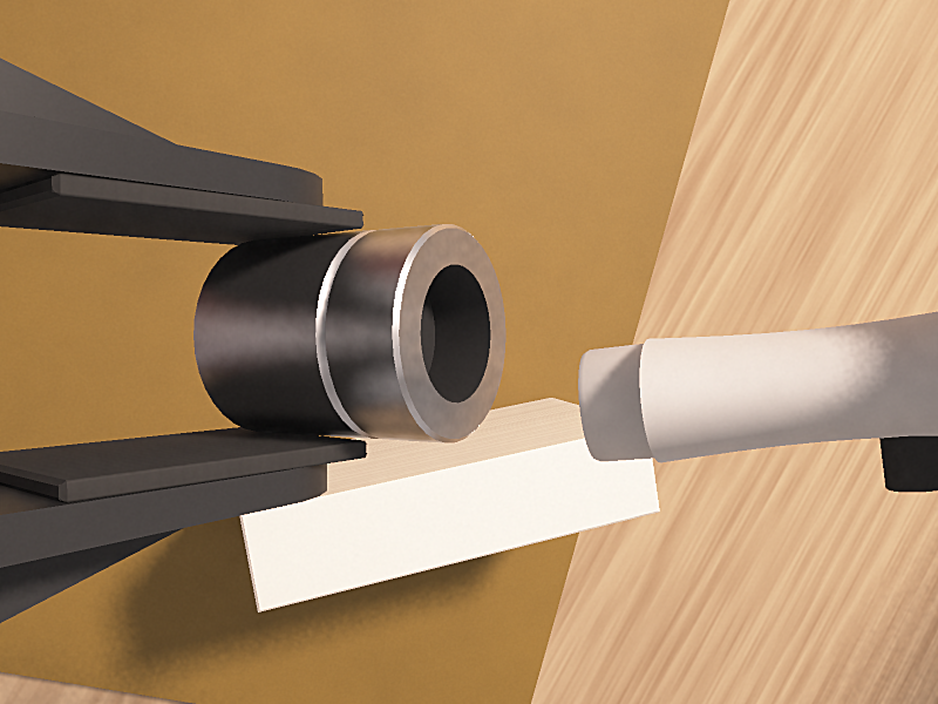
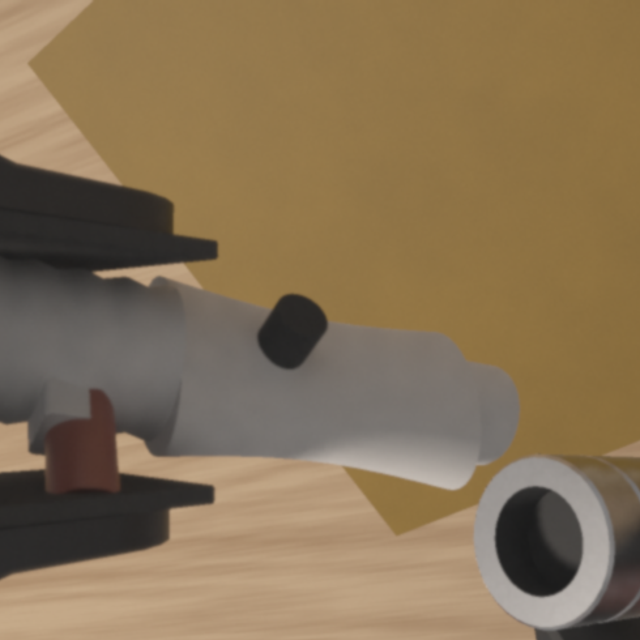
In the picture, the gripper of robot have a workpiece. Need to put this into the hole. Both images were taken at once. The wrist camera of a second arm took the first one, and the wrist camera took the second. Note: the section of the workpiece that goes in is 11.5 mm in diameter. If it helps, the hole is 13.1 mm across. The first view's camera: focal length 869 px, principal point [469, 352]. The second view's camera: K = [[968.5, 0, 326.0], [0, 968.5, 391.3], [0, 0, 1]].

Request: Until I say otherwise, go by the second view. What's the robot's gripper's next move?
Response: Tilt the workpiece's tail end 5.3° toward the bottom of the picture and 10.6° nearer to the camera, pivoting on its tip. Move the workpiece 15 mm toward the bottom of the picture. Then guide it straight in.
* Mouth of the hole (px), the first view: [457, 333]
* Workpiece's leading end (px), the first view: [591, 406]
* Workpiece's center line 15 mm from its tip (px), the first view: [743, 391]
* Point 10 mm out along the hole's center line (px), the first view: [555, 332]
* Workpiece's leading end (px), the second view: [488, 415]
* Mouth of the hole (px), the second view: [537, 541]
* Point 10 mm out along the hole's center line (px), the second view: [480, 544]
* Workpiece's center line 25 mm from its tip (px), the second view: [294, 385]
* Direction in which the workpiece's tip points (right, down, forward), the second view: [0.87, 0.14, 0.47]
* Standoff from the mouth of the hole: 8 mm
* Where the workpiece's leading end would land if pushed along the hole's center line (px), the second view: [534, 418]
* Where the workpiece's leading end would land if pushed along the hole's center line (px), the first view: [517, 403]

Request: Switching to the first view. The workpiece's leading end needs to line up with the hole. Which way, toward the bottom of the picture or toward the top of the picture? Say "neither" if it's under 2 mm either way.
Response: Up

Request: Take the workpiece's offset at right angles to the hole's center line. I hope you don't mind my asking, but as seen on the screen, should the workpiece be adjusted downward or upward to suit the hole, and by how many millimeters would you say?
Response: Upward, 7 mm

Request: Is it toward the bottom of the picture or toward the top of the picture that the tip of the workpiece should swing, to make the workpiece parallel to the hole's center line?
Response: Up

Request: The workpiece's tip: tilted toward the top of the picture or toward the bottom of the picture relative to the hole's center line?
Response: Down
